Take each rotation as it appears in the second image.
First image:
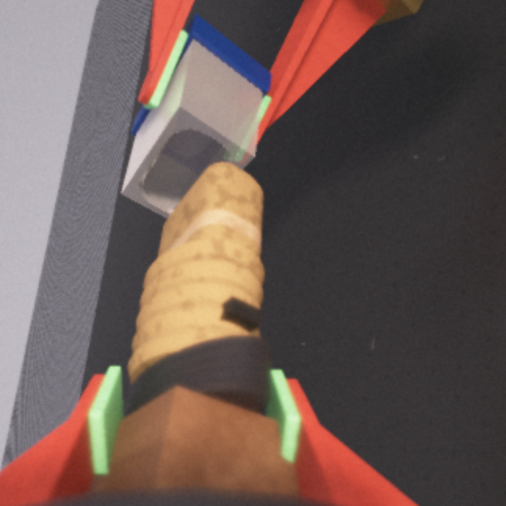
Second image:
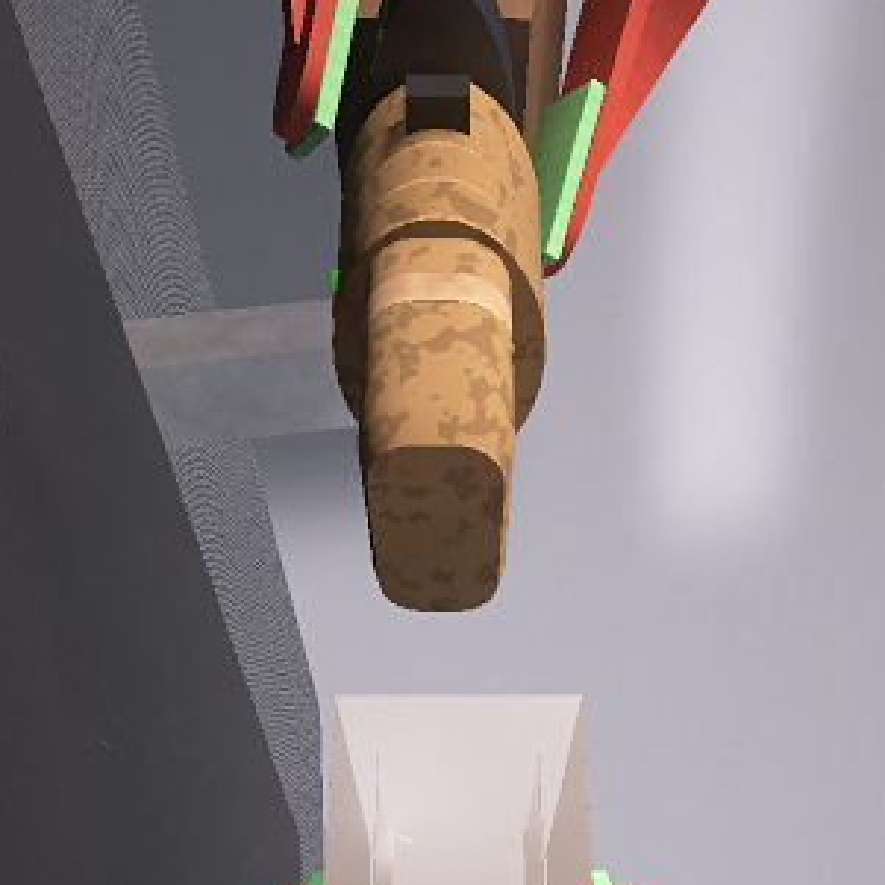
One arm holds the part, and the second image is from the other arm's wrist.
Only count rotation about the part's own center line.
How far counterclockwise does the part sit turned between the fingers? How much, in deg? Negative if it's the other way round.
31
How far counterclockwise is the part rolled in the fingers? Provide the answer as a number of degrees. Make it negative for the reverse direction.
31
